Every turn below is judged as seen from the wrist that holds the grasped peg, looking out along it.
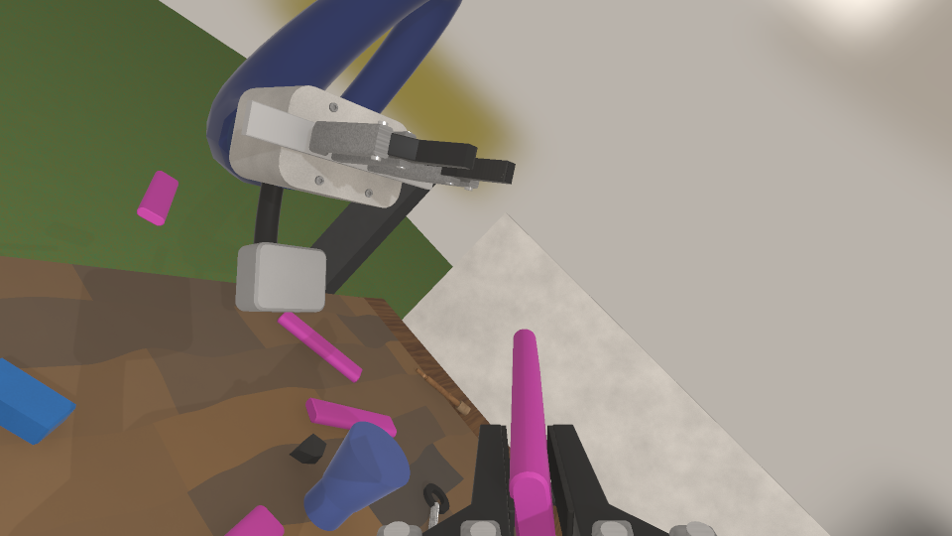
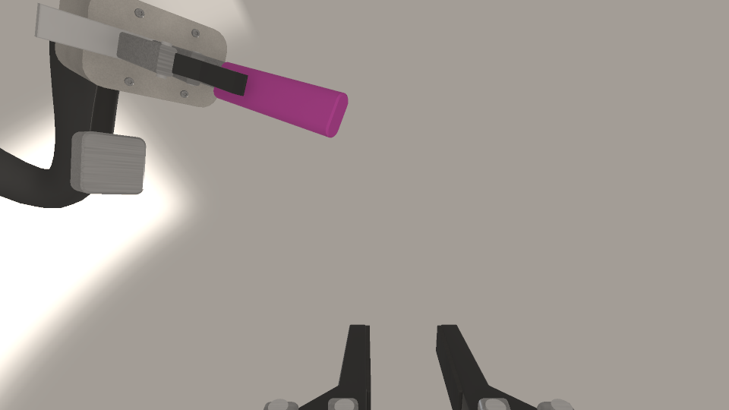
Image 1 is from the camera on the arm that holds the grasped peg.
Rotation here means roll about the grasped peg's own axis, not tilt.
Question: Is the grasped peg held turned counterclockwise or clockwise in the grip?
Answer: counterclockwise

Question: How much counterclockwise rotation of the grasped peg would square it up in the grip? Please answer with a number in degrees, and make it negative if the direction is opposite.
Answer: -9

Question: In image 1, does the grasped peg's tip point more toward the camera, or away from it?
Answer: away
